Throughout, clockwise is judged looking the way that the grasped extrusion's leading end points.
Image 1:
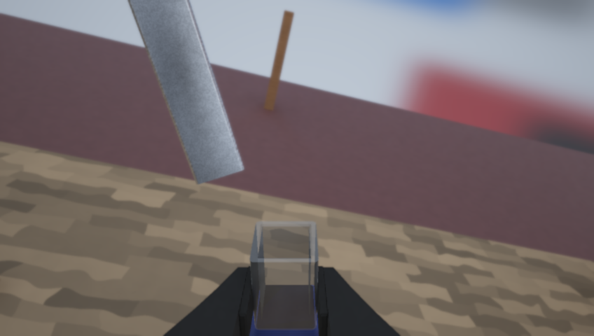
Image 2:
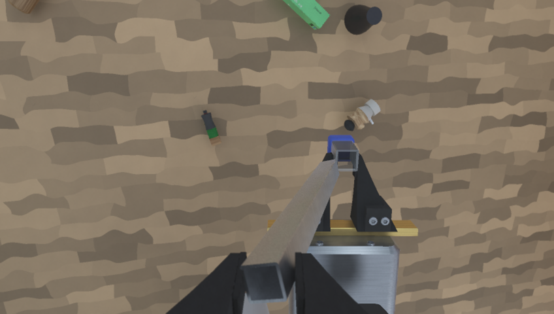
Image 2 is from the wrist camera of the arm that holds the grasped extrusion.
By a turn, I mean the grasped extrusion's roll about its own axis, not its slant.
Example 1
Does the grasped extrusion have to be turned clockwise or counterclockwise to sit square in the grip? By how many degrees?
clockwise, 13.5°
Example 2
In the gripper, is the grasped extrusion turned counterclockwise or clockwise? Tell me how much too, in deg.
counterclockwise, 13.5°
